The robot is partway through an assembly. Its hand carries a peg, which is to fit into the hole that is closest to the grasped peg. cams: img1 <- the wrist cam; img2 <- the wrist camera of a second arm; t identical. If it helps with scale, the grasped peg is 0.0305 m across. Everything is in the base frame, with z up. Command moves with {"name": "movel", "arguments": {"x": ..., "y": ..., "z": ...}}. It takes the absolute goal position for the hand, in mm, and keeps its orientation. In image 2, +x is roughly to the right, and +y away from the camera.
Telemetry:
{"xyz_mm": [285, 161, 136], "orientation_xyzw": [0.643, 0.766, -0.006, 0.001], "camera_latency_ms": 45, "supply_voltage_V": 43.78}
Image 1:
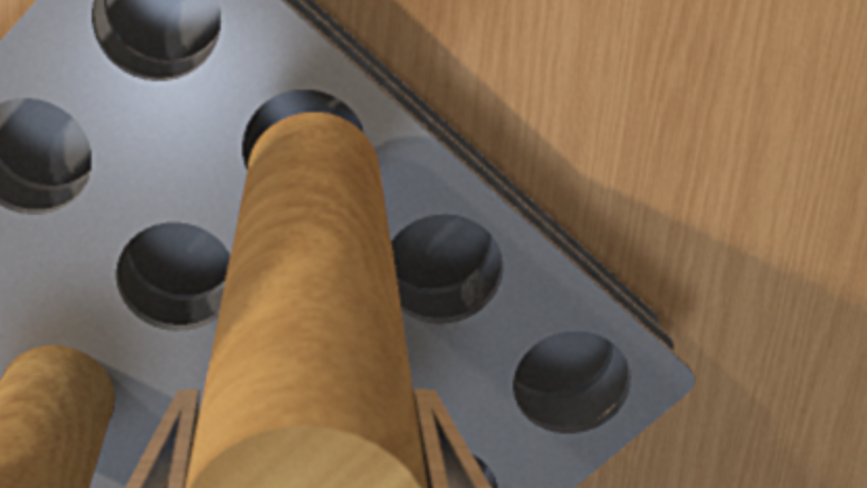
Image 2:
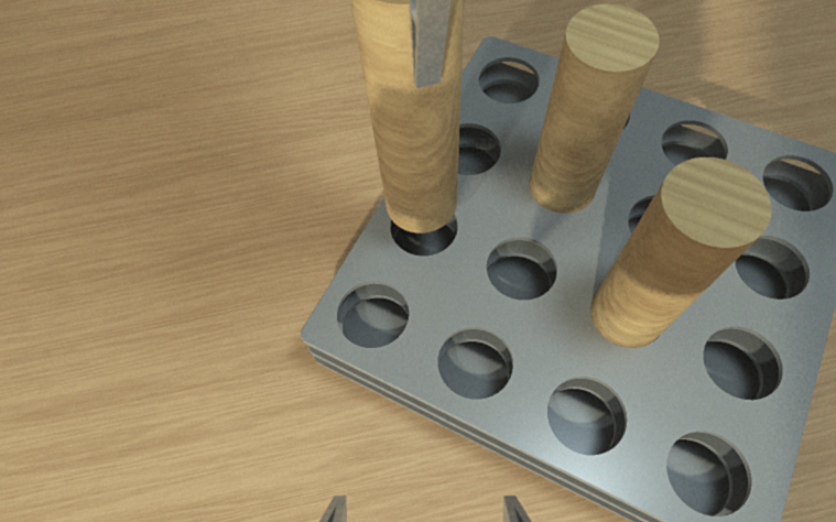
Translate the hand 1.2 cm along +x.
{"name": "movel", "arguments": {"x": 297, "y": 161, "z": 136}}
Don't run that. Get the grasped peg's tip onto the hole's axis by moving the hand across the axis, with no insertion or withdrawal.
{"name": "movel", "arguments": {"x": 286, "y": 159, "z": 136}}
